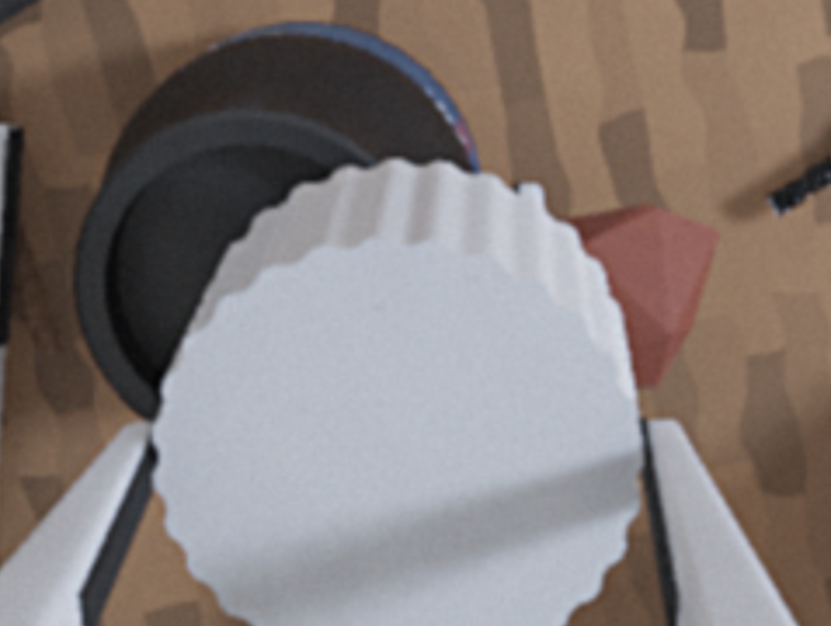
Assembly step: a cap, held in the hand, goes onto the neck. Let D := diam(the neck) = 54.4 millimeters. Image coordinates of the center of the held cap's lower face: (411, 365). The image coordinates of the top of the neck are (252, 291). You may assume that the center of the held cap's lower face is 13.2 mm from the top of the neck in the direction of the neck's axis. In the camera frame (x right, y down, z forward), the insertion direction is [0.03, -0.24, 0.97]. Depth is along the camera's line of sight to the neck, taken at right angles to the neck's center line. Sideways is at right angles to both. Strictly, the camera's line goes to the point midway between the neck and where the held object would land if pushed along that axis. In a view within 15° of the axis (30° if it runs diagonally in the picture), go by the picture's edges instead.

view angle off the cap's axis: 24°
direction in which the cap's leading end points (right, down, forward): [0.03, -0.35, 0.94]
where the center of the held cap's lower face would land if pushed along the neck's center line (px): (416, 338)
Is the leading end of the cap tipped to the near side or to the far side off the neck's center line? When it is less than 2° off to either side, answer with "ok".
near side
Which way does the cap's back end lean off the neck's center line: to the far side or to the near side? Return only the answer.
far side
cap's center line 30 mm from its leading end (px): (398, 464)
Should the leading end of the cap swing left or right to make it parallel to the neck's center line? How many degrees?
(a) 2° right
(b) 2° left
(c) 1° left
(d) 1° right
a
